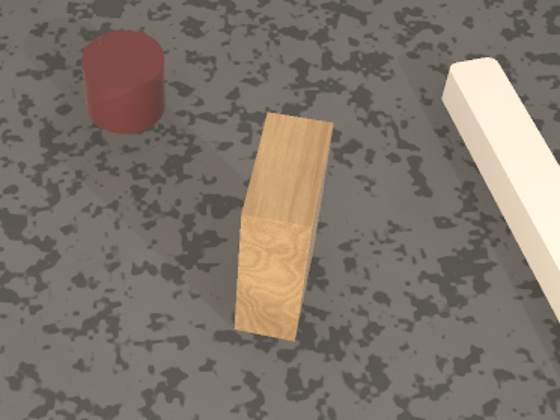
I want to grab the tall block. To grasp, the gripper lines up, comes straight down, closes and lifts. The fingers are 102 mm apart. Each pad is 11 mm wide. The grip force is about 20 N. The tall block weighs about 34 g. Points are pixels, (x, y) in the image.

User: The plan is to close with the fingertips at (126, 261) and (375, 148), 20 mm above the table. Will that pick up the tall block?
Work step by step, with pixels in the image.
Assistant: Way in: clear.
The fingers overlap it by 46 mm from their tips.
They meet a corner or a slope.
That's too steep for friction to hold.
Answer: No.
